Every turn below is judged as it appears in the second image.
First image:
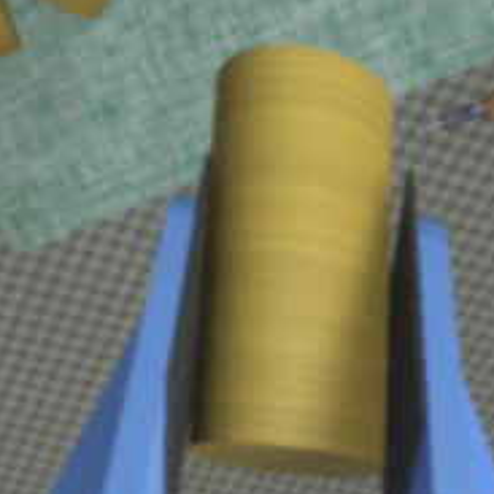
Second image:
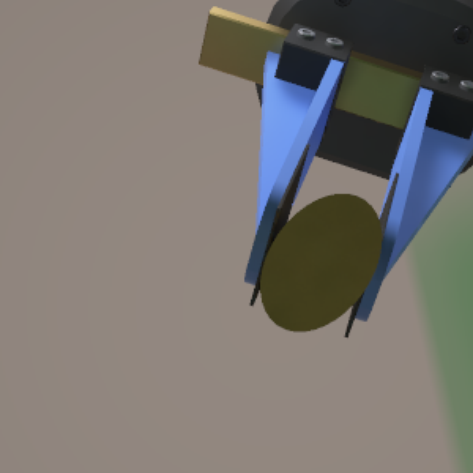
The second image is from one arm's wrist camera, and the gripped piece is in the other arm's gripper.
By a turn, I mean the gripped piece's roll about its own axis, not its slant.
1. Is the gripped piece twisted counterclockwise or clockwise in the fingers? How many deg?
Clockwise, 16.7 deg
